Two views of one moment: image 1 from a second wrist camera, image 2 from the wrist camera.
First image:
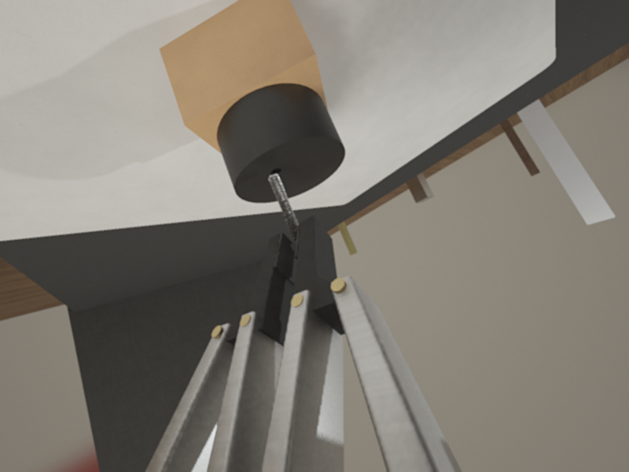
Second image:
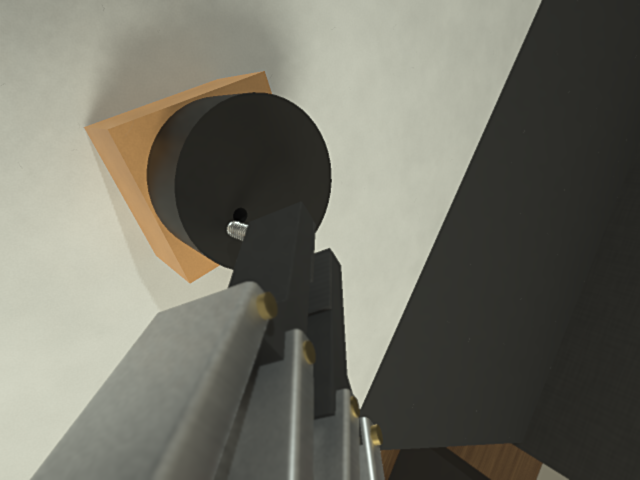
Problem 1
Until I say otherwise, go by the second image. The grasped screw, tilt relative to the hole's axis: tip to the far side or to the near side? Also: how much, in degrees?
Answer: Near side, 2°
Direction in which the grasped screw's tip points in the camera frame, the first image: [-0.39, -0.91, 0.12]
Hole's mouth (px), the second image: (240, 215)
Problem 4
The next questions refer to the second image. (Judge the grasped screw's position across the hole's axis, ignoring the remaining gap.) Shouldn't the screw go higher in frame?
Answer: Yes
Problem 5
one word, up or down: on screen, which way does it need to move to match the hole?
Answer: up
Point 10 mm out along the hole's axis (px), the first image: (282, 187)
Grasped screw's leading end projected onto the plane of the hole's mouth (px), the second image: (227, 226)
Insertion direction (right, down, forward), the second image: [-0.62, -0.23, 0.75]
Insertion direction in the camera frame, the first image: [-0.37, -0.91, 0.17]
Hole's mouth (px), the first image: (275, 171)
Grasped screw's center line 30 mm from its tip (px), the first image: (294, 227)
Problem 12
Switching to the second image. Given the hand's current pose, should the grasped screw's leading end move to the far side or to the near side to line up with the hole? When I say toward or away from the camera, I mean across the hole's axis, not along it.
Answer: Far side
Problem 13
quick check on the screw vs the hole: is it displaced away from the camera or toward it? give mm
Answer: toward the camera, 3 mm
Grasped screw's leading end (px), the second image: (233, 228)
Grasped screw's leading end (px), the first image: (273, 176)
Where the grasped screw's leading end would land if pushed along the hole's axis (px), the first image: (269, 168)
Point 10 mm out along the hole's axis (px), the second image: (252, 220)
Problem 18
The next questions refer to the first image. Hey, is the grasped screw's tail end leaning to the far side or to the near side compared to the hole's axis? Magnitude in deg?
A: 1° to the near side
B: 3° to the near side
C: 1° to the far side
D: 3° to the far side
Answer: D
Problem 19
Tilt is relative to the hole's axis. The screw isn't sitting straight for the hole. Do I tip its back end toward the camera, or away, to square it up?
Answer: Toward
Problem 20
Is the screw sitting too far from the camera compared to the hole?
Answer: No
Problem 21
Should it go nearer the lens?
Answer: No
